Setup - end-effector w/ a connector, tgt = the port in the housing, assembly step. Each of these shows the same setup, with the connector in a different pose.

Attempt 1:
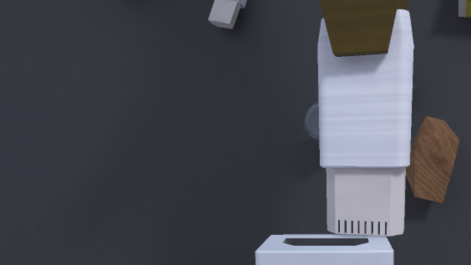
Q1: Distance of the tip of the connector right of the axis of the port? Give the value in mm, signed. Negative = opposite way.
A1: +10.3
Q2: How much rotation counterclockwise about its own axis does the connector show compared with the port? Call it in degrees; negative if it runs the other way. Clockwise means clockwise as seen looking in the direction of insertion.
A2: -13
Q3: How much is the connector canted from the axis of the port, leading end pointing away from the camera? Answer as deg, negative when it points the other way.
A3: +2
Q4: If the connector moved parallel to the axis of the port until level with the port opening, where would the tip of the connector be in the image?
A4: (364, 233)

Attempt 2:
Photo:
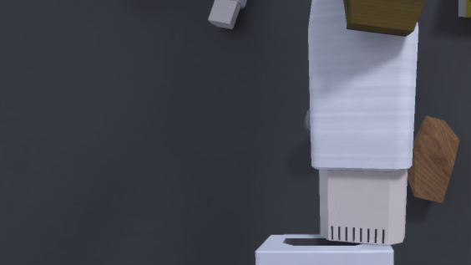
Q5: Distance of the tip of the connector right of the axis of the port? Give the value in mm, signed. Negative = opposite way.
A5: +8.9
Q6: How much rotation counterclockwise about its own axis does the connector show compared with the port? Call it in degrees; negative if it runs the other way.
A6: -15
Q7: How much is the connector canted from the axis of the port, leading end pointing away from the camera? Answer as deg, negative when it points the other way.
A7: +5
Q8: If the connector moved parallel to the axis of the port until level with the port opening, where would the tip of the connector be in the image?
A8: (360, 241)

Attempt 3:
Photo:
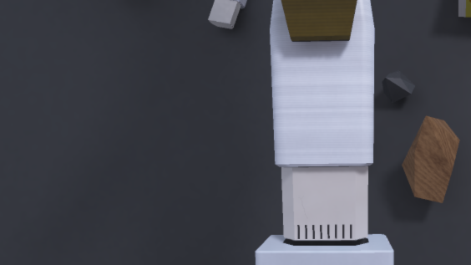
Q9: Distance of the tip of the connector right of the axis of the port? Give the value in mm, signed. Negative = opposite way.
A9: 0.0
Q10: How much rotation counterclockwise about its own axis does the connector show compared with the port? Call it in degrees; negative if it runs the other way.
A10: 0
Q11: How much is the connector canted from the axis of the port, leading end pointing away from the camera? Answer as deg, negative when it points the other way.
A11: 0
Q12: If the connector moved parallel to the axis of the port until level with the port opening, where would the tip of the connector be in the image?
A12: (325, 241)

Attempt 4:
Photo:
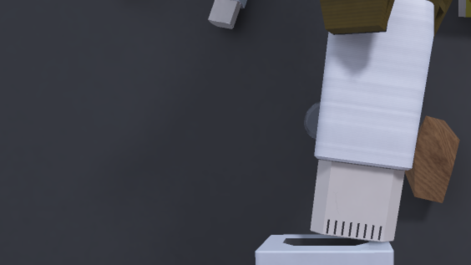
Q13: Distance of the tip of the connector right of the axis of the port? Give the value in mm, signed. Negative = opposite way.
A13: +6.6
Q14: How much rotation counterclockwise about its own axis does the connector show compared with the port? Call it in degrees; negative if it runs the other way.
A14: +2
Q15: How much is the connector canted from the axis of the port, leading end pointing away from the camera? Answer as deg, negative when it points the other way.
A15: 0
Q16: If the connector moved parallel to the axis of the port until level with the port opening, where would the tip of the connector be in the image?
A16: (351, 241)

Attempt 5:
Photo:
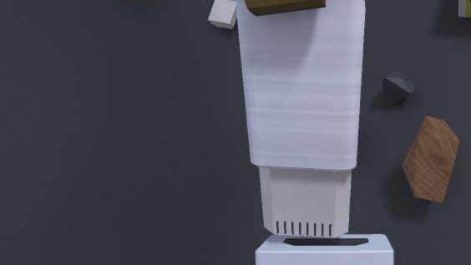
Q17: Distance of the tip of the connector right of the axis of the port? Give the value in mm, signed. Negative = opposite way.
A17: -4.9
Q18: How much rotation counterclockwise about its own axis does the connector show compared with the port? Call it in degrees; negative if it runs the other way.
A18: -2
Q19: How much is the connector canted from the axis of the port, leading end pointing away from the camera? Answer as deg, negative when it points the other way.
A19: +20
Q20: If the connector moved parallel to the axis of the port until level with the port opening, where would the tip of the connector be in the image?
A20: (306, 242)

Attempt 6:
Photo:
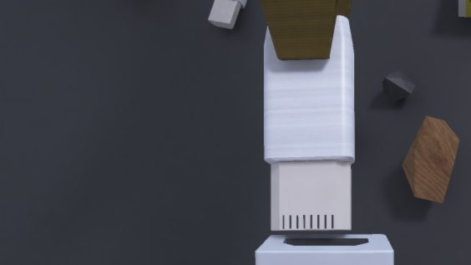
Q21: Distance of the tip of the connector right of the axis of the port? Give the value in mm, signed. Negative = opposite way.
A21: -3.9
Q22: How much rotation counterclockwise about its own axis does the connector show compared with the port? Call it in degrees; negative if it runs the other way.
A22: -5
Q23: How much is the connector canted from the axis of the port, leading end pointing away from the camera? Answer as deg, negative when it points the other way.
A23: -11
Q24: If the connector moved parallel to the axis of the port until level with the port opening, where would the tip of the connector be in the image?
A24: (310, 238)

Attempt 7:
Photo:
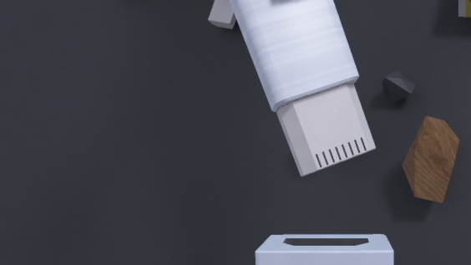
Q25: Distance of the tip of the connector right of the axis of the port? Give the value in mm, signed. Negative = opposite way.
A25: +4.0
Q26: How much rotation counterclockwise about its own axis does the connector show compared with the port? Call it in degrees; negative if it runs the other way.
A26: +18
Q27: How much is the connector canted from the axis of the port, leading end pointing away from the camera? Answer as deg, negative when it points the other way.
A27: -1
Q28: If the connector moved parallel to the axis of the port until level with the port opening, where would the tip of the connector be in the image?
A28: (340, 235)
